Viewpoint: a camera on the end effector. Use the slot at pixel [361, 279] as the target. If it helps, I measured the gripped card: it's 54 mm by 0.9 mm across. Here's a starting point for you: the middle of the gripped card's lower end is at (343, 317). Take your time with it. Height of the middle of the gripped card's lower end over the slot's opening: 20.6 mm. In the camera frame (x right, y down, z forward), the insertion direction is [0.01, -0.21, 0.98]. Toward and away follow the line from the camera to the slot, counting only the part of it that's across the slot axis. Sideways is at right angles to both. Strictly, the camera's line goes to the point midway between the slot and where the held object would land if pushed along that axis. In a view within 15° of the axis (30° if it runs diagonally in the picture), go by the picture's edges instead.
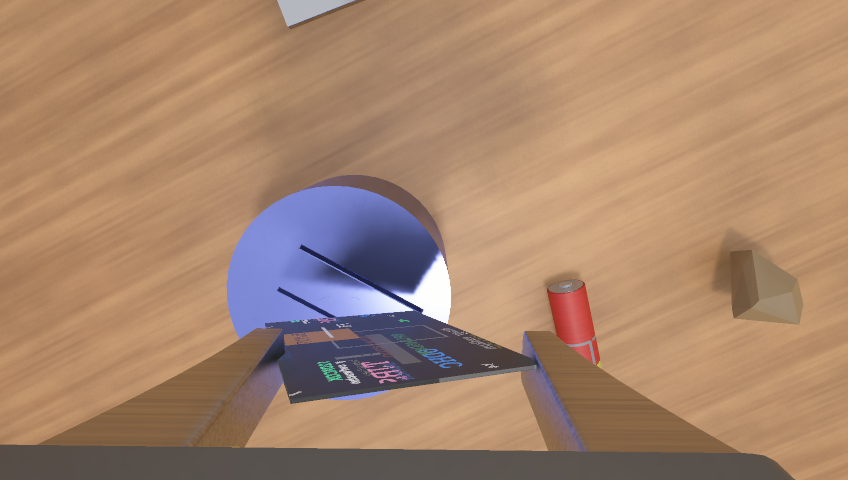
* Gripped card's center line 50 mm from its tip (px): (381, 345)
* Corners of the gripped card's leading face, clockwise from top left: (269, 322), (410, 310), (410, 313), (269, 325)
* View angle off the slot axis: 18°
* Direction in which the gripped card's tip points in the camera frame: [-0.35, 0.00, 0.94]
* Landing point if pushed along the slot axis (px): (352, 299)
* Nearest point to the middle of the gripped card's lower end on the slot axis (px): (354, 296)
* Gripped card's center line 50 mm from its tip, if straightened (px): (312, 386)

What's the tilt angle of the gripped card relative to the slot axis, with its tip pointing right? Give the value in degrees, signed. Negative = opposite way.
-14

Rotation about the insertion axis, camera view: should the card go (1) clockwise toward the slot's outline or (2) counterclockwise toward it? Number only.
1

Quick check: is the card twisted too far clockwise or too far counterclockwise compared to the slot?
counterclockwise

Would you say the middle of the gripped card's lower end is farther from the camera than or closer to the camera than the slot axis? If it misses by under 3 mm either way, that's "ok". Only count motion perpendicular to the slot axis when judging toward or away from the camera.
Farther

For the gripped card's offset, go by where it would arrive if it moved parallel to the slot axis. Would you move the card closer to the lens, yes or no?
Yes

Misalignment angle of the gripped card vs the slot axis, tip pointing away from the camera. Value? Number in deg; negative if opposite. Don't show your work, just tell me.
20

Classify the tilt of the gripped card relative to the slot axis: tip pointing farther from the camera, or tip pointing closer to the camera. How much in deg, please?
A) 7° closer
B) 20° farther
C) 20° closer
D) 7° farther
B
